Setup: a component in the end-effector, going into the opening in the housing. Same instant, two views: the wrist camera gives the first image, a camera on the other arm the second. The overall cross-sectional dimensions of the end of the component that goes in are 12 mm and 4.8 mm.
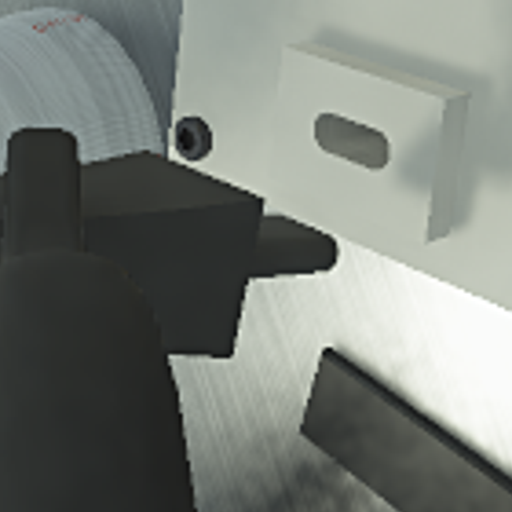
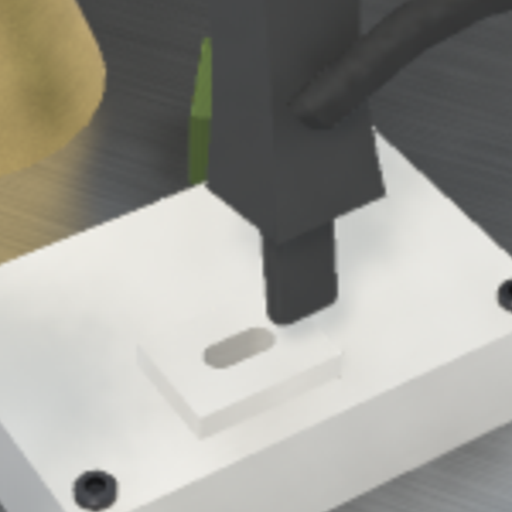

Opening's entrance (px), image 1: (350, 140)
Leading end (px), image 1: (302, 242)
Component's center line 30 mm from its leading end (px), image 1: (131, 254)
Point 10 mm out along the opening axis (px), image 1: (301, 153)
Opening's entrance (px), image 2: (239, 347)
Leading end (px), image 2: (302, 307)
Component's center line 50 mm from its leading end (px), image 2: (283, 8)
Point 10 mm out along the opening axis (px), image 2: (240, 302)
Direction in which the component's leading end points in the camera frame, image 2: [0.09, 0.77, 0.63]
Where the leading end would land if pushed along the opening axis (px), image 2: (298, 372)
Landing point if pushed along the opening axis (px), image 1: (373, 220)
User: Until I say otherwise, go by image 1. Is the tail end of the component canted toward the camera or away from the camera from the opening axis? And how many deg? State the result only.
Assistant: Toward, 4 degrees
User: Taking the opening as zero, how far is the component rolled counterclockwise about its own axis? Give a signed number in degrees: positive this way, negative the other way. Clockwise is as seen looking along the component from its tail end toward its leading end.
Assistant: 1
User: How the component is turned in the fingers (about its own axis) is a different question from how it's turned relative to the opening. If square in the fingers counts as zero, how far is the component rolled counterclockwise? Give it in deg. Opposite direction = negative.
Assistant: 9
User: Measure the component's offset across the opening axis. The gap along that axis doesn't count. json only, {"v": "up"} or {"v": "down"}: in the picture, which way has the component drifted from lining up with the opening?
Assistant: {"v": "down"}
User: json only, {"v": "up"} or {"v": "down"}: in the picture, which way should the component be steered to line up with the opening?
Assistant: {"v": "up"}
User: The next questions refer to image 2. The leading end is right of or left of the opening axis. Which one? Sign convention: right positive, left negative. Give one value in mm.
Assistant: 9.5
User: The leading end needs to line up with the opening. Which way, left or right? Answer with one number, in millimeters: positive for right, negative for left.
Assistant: -9.5
